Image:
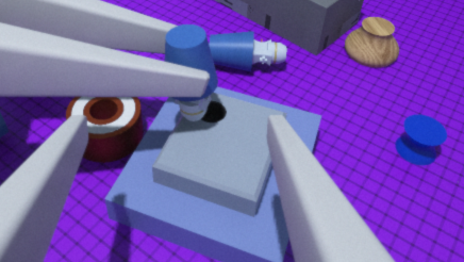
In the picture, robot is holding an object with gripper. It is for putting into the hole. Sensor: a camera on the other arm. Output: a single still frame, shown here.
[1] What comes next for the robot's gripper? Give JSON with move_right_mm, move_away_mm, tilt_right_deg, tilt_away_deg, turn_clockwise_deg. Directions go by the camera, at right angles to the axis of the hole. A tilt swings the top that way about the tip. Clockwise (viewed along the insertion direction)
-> {"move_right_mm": 9.7, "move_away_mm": 2.8, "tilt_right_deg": 4, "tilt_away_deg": -2, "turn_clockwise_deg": 0}
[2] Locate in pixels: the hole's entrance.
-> (211, 111)
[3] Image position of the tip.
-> (194, 114)
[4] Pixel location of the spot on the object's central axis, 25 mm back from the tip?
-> (190, 80)
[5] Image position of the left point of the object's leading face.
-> (184, 114)
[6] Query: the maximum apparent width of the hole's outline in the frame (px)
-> 27
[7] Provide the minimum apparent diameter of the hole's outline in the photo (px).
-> 20
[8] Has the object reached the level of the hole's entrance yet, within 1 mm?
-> Yes
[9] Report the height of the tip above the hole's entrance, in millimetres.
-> 0.6
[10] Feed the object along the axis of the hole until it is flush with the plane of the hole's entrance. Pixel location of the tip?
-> (194, 115)
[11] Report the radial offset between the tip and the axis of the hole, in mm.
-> 10.1
